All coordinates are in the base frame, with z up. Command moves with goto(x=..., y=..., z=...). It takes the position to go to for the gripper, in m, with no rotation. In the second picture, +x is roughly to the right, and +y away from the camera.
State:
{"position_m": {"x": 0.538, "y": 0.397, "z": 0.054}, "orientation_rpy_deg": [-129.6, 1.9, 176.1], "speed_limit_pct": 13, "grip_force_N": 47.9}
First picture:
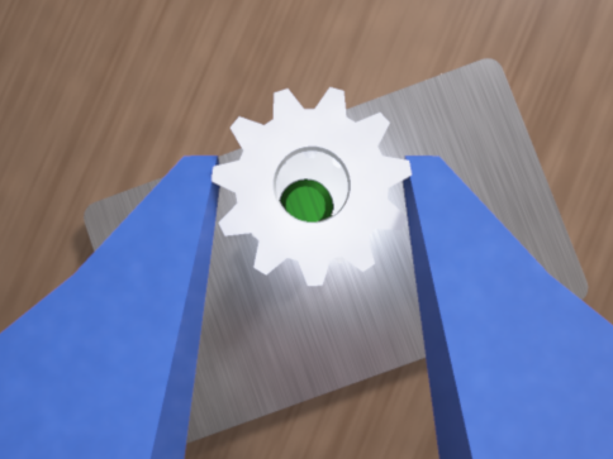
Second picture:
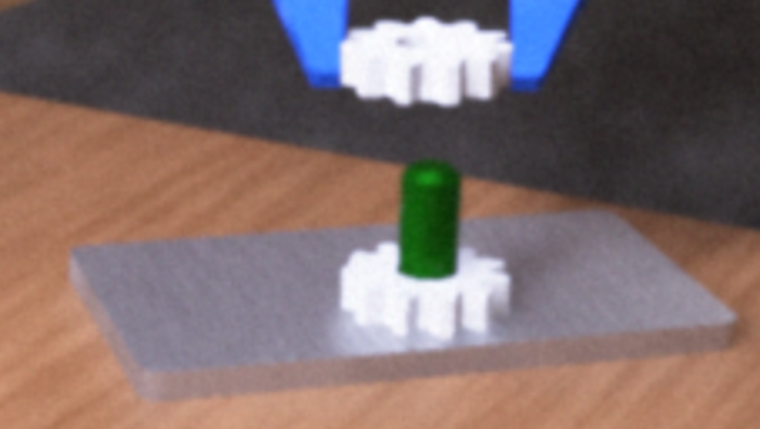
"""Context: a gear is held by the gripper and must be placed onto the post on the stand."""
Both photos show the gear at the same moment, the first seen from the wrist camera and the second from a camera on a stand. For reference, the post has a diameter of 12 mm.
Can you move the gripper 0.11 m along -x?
goto(x=0.428, y=0.397, z=0.054)
